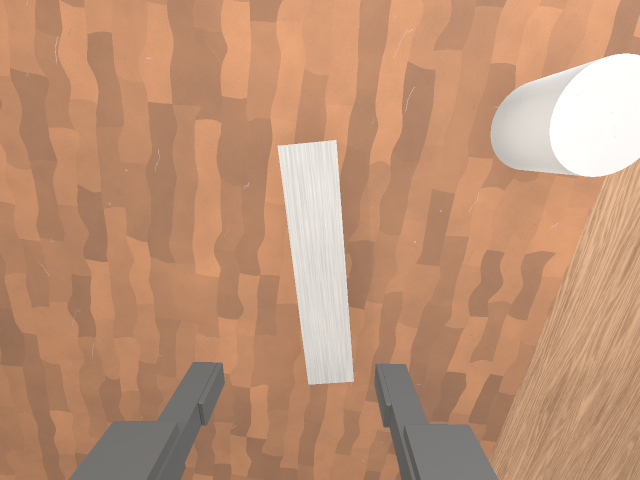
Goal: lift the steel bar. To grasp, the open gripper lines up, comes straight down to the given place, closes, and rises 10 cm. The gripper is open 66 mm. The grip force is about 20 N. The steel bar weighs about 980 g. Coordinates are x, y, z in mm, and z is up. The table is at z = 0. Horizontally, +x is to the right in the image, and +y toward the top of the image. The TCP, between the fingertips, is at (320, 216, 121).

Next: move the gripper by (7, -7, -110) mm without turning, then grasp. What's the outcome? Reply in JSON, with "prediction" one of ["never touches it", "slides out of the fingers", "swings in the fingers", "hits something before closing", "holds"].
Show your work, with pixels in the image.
Open fingertips: (277, 279) and (359, 280)
Their height above the table: 11 mm
Way in: clear.
The fingers overlap it by 4 mm from their tips.
Width at the pads: 41 mm
Once gripped, the pads press on it about 5° from head-on.
Weight: about 980 g
Center of mass: (320, 274), 3 mm horizontally from the middle of where it's gripped
The pads can hold that.
Answer: {"prediction": "holds"}

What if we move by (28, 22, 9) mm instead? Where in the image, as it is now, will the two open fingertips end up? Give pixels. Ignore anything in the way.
(283, 343) and (454, 344)

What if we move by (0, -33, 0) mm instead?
(230, 429) and (370, 431)
